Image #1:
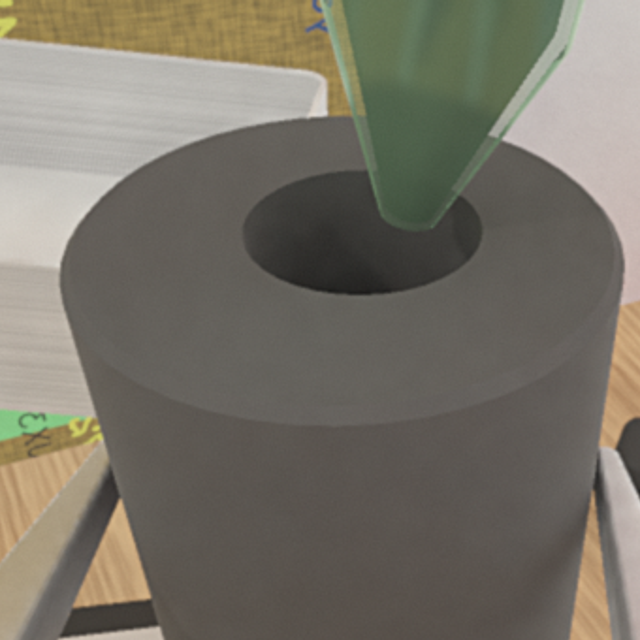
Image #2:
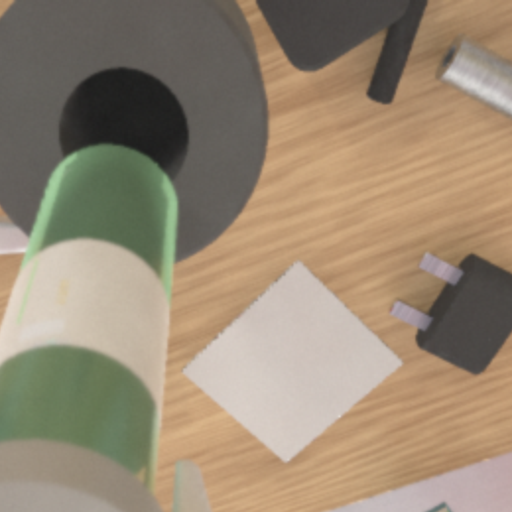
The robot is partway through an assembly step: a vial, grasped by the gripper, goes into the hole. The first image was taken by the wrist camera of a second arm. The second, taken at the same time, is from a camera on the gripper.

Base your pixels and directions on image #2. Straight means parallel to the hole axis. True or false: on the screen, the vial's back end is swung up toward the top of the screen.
False
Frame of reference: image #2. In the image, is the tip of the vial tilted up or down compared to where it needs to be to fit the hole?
up
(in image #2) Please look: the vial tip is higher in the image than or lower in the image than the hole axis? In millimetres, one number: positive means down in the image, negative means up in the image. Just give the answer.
5
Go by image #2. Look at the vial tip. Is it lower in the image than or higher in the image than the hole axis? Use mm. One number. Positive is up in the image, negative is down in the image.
-5
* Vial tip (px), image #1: [408, 215]
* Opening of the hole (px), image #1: [363, 227]
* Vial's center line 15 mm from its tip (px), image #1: [431, 95]
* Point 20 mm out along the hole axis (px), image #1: [354, 62]
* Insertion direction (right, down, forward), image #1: [-0.05, 0.73, 0.68]
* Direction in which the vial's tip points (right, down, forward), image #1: [-0.23, 0.73, 0.64]
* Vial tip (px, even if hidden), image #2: [120, 162]
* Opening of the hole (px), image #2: [123, 136]
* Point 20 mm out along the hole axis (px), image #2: [115, 154]
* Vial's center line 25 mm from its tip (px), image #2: [110, 211]
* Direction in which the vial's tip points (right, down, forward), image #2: [0.01, -0.62, 0.79]
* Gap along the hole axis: 2 mm
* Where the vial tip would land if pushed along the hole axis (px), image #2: [121, 161]
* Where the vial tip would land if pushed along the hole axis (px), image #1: [408, 229]
